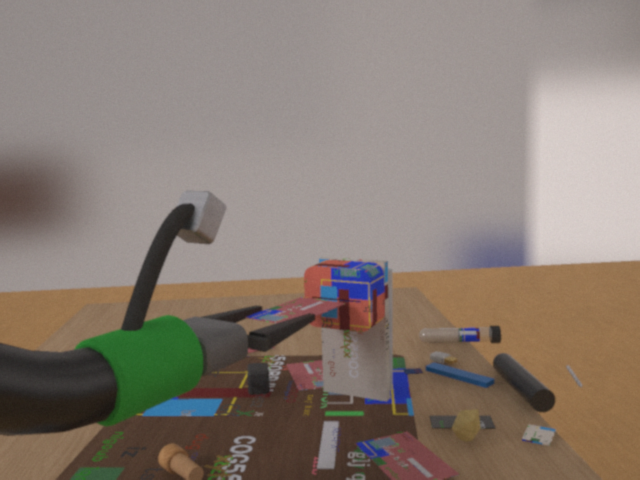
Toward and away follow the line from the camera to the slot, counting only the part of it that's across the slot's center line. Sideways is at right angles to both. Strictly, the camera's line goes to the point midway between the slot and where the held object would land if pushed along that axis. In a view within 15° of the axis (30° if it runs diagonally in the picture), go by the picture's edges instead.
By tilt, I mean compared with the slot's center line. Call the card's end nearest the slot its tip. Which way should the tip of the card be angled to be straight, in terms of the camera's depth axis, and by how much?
Away from the camera, 7°
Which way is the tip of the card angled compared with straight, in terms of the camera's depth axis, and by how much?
Toward the camera, 7°
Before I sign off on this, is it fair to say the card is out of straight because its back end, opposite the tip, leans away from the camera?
Yes
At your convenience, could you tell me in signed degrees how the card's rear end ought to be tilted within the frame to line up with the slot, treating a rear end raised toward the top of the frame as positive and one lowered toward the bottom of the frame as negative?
-4°
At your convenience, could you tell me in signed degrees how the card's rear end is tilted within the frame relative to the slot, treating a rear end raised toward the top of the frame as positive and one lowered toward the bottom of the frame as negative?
+4°
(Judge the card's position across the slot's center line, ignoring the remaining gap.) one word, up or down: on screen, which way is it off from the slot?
up
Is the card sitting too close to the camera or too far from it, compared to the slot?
Too far
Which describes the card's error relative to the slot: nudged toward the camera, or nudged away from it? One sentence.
It's nudged away from the camera.
